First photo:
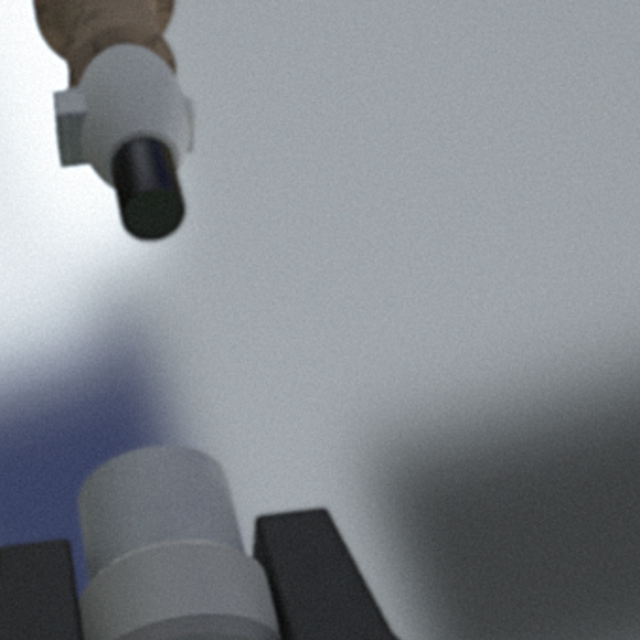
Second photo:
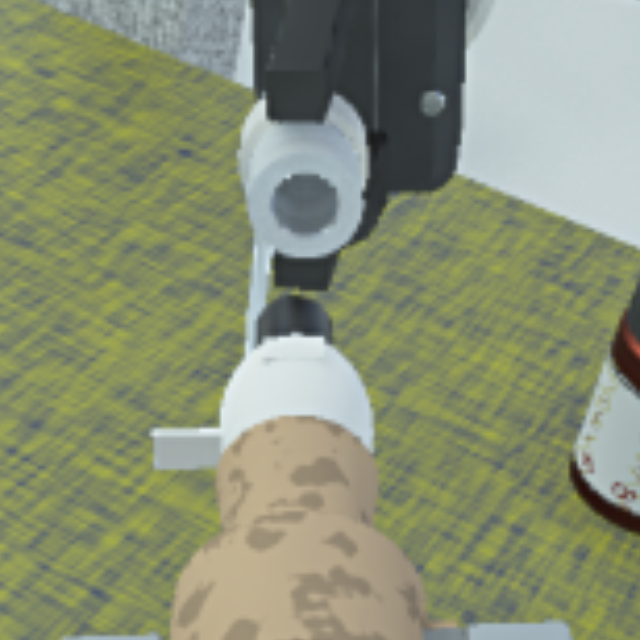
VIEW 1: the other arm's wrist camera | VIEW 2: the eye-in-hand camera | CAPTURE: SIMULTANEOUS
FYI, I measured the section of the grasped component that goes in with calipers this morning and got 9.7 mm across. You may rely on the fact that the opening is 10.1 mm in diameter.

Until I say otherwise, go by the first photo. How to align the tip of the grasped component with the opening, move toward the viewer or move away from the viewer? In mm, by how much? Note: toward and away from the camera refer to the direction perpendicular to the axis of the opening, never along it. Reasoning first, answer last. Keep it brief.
The first photo: tip at [153, 216], opening at [152, 494]
The second photo: tip at [294, 328], opening at [305, 206]
Let g be the gap along the axis, d the offset away from the first photo's camera, and s the offset to the right in the first photo
s ≈ 7.4 mm
In the first photo it looks 39.1 mm out along the axis: 0.8 g - 0.6 d + 0.02 s = 39.1
In the second photo it looks -1.9 mm across the axis (right is positive): -0.99 d + 0.16 s = -1.9
Solving: g = 51.0 mm, d = 3.1 mm
So: 3.1 mm toward
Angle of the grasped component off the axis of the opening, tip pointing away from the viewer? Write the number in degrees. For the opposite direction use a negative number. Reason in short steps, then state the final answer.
Tip at [153, 216]
50 mm back along its center line: [109, 23]
If it were straight, that would be at [109, 23]
The difference has a component of 0.0 px toward the viewer
At about 5.66 px/mm, that's 0.0 / 5.66 = 0.0 mm
Its tail end leans asin(0.0 / 50) = 0° that way
So: 0
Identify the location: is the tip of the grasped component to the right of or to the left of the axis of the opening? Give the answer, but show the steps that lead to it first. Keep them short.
Tip at [153, 216], opening at [152, 494]
Gap along the axis ≈ 50.9 mm
Pushed straight in, it lands at [218, 497]
Its miss has a component of 63.8 px to the right
Scale that way ≈ 8.62 px/mm
Offset = 63.8 / 8.62 = 7.4 mm
So: right
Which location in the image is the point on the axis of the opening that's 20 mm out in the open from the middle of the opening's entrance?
[129, 369]
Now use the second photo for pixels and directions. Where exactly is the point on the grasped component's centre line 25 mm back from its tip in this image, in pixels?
[296, 438]
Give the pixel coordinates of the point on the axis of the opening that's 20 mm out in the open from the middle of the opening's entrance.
[307, 267]
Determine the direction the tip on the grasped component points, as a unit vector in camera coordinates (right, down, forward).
[-0.03, -0.57, 0.82]
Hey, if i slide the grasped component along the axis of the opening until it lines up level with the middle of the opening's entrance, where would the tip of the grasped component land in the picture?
[290, 158]
